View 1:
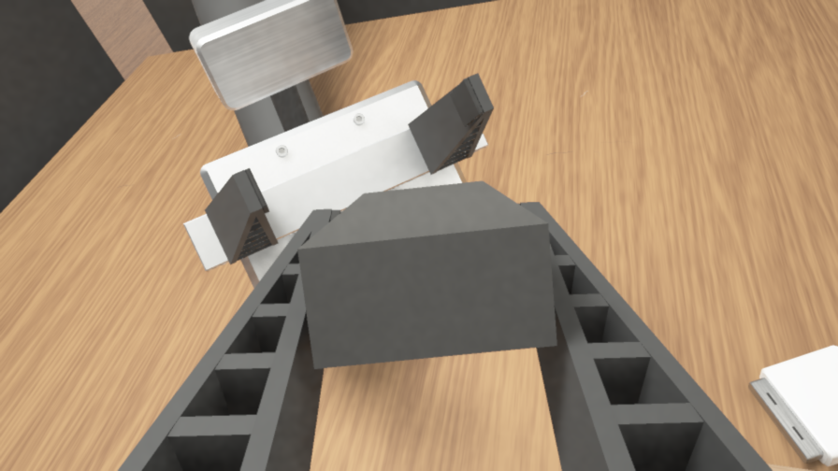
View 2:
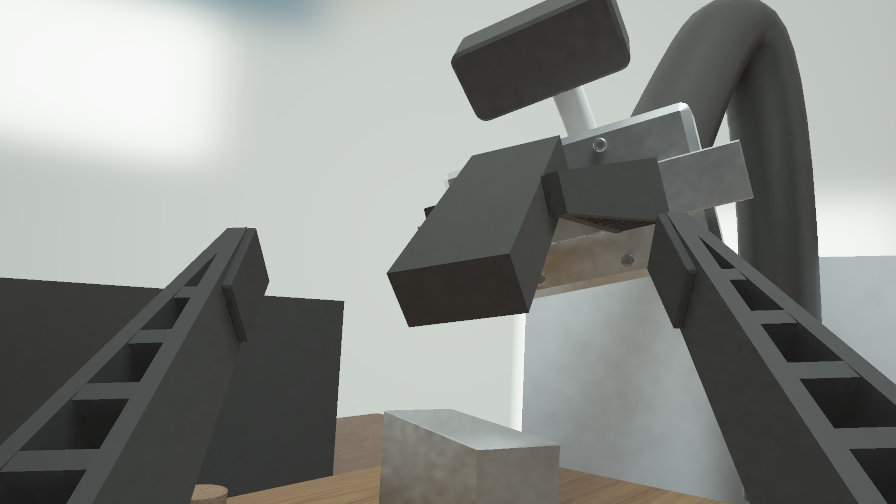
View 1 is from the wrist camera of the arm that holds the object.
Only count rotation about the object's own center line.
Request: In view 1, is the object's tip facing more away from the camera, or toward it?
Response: Away
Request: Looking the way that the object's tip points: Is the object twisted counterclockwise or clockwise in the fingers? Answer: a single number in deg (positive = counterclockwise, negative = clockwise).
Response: 4
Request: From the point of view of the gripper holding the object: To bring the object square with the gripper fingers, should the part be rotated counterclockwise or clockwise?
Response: Clockwise
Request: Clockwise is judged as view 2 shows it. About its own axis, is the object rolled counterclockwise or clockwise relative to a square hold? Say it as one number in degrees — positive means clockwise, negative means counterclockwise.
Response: 4
